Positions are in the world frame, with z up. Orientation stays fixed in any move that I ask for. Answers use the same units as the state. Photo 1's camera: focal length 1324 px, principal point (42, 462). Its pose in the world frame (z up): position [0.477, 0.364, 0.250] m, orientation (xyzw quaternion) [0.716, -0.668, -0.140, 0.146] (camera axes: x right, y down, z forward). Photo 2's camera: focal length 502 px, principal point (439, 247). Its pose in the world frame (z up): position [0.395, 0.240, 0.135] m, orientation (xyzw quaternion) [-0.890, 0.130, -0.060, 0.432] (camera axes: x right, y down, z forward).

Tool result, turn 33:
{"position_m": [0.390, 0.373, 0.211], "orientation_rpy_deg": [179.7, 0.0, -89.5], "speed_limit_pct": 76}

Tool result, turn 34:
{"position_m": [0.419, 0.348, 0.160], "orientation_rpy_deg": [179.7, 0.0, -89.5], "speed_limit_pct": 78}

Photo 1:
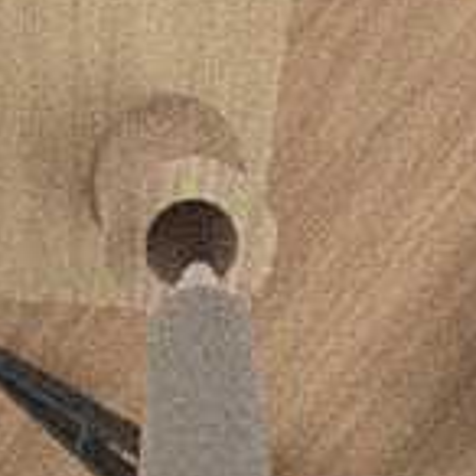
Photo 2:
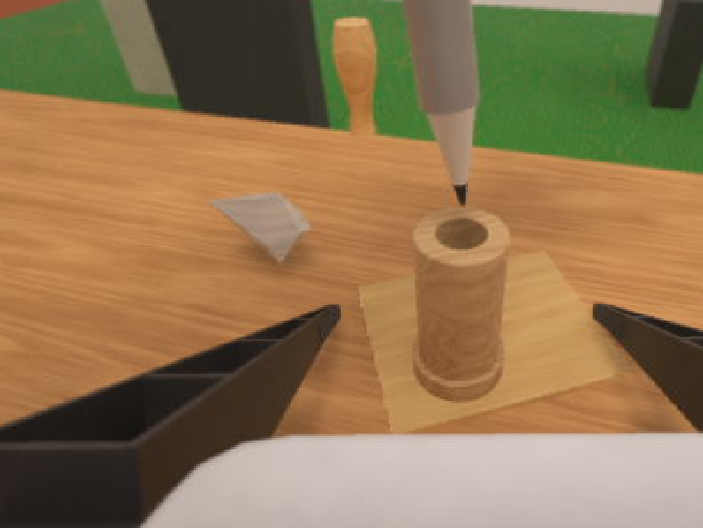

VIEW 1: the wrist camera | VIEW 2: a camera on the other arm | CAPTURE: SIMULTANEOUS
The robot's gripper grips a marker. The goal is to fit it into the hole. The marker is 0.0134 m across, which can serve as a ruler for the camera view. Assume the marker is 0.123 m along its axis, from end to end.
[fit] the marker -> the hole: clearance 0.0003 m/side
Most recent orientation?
[179.7, 0.0, -89.5]
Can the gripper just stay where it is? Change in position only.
[0.000, 0.000, 0.000]
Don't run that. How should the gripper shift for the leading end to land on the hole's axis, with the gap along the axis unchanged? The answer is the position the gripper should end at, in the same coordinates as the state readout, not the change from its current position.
[0.419, 0.348, 0.160]
